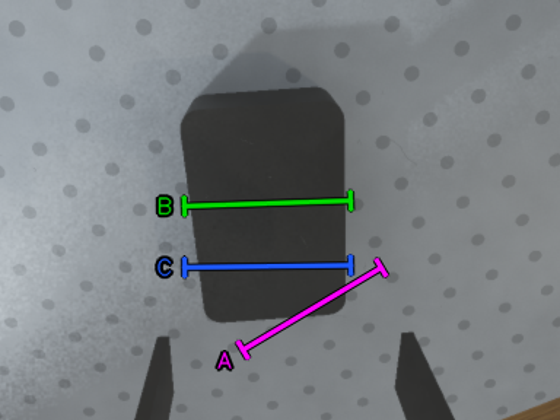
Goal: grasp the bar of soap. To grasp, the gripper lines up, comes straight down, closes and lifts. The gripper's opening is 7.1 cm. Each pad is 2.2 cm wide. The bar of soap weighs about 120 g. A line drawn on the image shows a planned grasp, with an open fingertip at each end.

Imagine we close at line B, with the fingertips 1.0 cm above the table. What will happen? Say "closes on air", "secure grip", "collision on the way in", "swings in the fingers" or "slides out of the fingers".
secure grip
